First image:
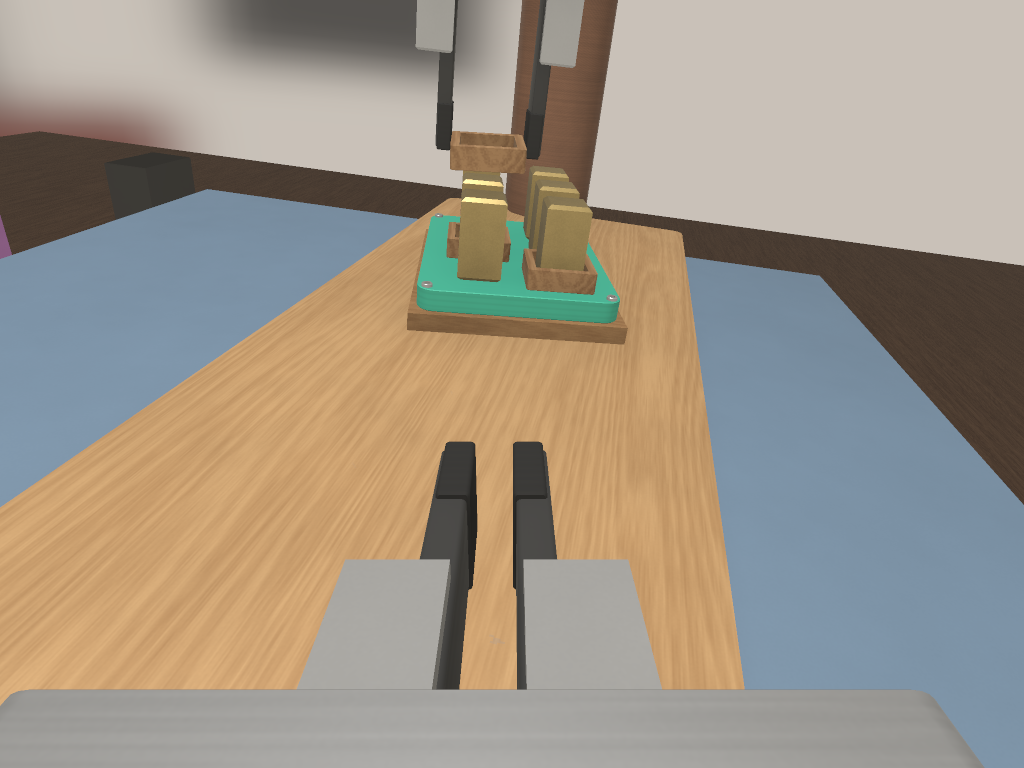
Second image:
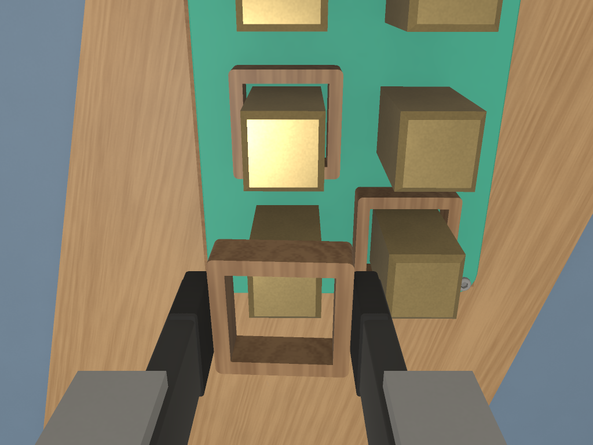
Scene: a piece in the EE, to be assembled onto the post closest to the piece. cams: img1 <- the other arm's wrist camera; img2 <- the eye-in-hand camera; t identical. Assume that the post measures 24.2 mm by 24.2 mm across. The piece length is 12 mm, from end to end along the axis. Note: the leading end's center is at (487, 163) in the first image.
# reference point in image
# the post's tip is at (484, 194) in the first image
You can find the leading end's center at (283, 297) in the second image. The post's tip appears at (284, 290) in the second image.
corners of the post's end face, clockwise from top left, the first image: (465, 188), (502, 191), (504, 200), (465, 196)
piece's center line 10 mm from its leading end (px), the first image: (487, 143)
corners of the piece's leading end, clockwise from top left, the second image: (213, 238), (352, 241), (346, 350), (222, 346)
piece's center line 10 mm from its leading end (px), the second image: (281, 318)
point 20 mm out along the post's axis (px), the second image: (282, 326)
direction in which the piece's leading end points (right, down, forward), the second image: [0.05, -0.45, 0.89]
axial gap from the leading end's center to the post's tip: 14.8 mm
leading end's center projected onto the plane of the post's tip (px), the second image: (285, 272)
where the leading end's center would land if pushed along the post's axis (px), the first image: (484, 191)

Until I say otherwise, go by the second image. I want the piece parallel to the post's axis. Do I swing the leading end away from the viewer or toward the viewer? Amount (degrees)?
away, 3°

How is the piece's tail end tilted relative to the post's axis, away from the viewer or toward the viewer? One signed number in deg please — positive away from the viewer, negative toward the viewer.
3

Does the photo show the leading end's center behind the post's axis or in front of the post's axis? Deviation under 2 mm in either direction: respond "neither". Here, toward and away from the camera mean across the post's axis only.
in front

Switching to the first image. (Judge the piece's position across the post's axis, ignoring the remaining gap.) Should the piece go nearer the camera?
Yes
